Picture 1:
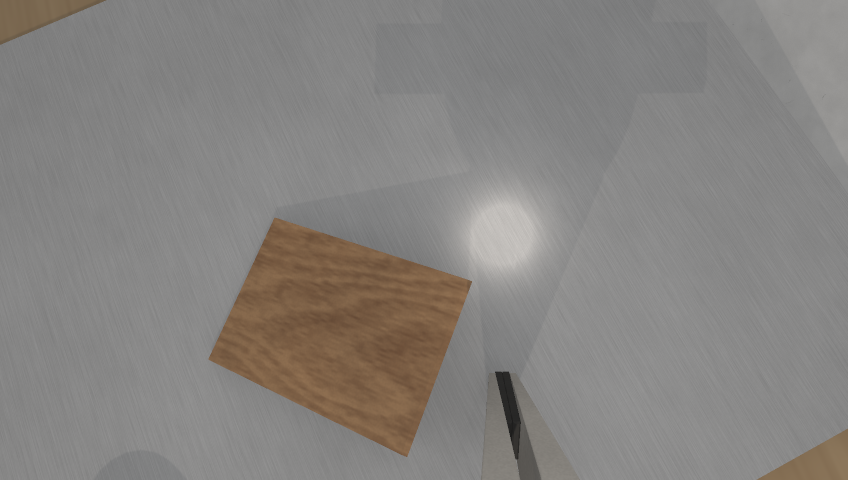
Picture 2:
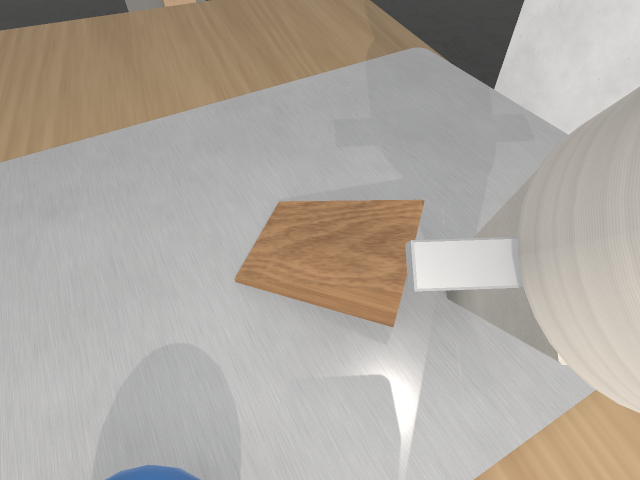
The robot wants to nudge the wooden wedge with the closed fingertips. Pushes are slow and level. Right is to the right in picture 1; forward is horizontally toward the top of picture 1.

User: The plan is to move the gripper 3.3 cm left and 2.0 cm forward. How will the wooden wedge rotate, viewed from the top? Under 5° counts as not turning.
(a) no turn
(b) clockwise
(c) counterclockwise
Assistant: c
